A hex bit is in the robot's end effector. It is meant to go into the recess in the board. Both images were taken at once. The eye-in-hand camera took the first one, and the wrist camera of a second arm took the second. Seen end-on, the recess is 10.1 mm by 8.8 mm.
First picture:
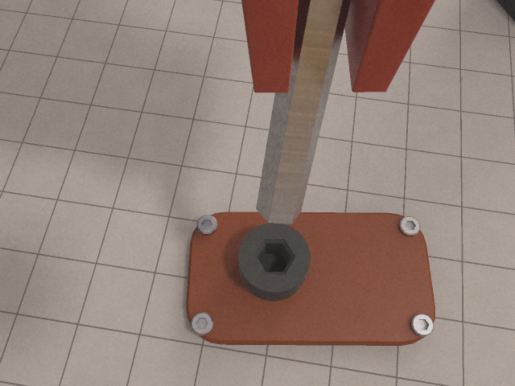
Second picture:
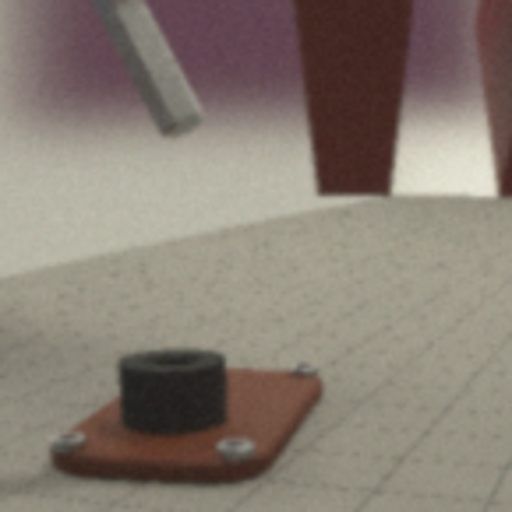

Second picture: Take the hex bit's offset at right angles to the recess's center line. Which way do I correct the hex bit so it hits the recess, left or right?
left
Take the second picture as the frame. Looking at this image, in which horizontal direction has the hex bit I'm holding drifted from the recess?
To the right.
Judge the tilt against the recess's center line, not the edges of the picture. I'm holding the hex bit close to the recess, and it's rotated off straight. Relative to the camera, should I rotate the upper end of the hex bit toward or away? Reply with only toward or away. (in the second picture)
toward
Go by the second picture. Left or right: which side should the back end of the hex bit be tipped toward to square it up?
Right
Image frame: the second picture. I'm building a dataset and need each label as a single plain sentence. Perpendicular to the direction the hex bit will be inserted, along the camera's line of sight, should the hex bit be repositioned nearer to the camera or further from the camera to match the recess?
It should be repositioned further from the camera.
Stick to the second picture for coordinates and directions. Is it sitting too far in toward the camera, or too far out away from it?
Too far in toward the camera
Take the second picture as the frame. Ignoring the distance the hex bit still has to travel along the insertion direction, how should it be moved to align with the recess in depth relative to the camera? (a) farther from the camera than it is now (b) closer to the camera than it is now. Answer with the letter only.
a
